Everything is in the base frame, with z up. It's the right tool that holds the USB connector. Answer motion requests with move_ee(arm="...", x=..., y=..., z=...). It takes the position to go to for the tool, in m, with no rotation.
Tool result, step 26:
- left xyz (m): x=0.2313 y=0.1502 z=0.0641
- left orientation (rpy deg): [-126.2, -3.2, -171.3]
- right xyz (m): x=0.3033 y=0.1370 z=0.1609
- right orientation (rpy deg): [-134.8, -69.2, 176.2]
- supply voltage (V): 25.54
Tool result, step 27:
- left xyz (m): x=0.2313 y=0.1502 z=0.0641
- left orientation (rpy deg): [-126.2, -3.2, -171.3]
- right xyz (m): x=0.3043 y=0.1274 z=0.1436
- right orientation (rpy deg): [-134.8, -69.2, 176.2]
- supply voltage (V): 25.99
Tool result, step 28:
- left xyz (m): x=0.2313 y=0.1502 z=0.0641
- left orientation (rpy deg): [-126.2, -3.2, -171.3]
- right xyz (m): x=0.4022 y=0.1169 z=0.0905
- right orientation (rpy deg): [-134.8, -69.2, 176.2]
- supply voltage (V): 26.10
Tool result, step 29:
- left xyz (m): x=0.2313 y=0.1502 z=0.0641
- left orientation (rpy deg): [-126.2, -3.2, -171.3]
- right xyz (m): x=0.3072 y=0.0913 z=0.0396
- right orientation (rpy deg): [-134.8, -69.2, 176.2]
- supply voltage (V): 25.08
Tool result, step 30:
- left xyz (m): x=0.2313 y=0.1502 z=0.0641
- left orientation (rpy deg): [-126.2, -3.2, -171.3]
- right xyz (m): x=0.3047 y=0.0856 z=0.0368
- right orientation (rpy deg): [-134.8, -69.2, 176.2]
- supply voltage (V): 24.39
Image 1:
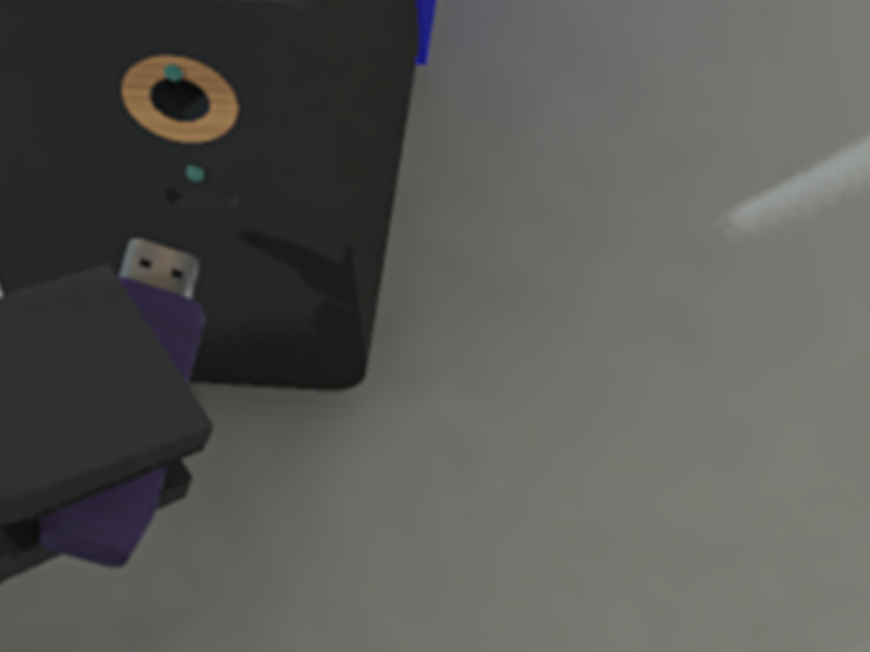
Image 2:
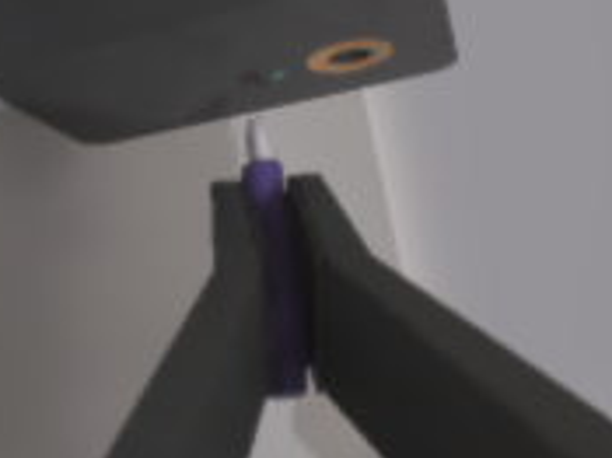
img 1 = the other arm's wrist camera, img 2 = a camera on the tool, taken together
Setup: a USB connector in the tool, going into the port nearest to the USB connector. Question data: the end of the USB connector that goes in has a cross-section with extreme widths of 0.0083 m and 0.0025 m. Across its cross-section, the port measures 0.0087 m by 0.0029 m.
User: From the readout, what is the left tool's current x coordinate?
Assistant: 0.2313
